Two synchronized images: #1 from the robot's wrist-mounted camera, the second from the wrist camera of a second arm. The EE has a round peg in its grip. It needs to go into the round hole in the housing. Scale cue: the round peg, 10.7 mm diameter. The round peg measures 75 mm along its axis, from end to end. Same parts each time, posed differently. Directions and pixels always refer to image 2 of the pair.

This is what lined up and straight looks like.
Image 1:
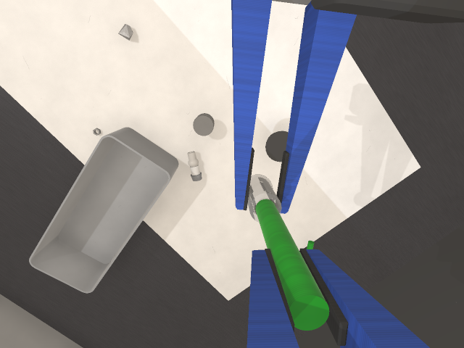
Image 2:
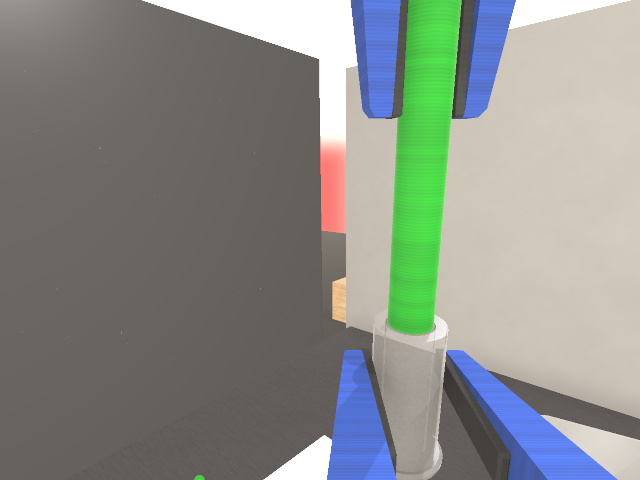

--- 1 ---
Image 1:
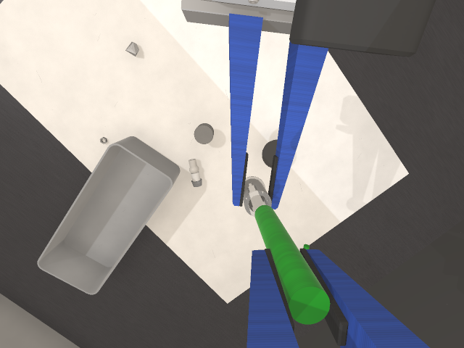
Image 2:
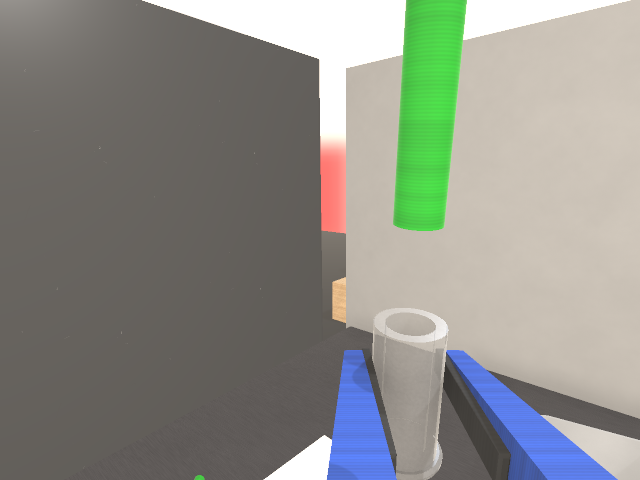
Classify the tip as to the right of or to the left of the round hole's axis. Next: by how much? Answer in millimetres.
0 mm
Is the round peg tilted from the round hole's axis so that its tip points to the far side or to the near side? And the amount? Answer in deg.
far side, 2 degrees
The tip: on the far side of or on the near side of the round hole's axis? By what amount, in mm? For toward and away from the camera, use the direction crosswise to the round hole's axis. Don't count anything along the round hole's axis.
near side, 2 mm
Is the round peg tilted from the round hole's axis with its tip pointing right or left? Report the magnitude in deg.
left, 1 degree
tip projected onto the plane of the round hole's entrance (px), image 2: (411, 327)

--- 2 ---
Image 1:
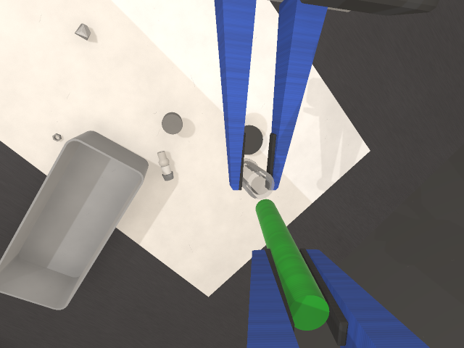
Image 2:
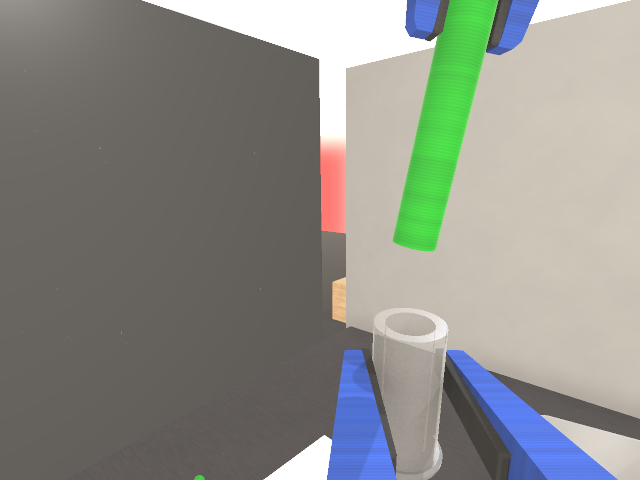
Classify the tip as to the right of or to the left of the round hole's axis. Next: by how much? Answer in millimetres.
0 mm
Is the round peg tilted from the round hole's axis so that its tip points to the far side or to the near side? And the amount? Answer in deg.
near side, 4 degrees
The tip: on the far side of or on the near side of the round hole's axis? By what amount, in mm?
far side, 8 mm
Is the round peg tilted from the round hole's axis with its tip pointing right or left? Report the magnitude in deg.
left, 9 degrees
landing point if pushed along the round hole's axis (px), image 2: (409, 308)
